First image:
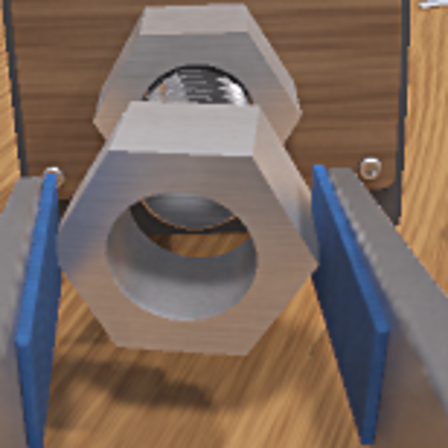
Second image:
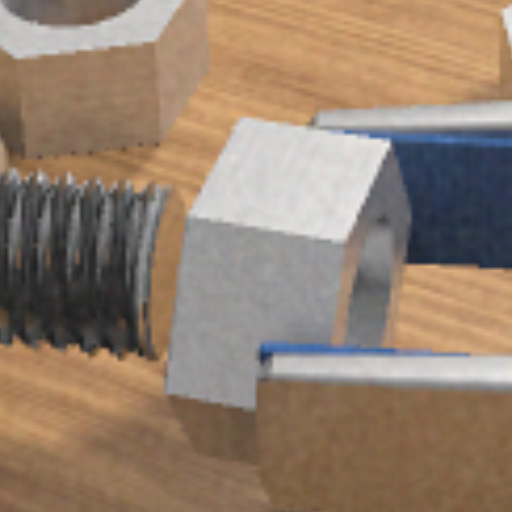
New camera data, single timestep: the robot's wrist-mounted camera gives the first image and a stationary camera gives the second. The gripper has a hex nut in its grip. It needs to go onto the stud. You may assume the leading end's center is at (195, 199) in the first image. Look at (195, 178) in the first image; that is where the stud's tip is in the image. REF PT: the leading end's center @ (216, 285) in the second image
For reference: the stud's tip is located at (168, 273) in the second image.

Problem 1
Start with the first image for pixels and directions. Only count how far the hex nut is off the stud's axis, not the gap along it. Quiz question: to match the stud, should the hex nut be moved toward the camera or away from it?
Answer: Toward it

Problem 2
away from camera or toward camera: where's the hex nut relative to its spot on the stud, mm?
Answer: away from camera, 1.0 mm

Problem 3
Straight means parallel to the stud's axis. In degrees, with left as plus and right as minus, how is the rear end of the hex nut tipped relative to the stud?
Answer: +6°

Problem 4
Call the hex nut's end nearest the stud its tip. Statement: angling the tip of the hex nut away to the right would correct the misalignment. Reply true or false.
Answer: false

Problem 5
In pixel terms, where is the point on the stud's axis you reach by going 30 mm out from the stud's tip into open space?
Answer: (192, 283)

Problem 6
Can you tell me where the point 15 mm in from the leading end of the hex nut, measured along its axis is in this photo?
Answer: (182, 251)

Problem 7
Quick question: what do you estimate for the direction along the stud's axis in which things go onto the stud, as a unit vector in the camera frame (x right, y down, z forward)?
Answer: [0.07, -0.29, 0.95]

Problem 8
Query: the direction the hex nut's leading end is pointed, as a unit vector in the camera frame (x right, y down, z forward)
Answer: [0.17, -0.30, 0.94]

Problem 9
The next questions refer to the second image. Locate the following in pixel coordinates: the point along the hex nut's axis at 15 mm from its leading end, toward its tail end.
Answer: (350, 309)

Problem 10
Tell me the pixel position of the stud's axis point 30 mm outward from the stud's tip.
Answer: (444, 302)

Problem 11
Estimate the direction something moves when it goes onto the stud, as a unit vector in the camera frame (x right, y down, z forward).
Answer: [-0.98, -0.08, 0.21]

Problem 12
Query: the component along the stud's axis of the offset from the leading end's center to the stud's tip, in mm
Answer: 5.3 mm

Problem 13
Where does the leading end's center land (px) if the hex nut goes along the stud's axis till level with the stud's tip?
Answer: (169, 280)

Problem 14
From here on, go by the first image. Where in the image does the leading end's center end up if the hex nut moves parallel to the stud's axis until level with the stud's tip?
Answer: (195, 183)

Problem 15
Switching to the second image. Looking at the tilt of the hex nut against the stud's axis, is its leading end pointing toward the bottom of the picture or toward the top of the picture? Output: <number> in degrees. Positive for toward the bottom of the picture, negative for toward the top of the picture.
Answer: -4

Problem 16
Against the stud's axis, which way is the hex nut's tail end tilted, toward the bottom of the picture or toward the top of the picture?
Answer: down
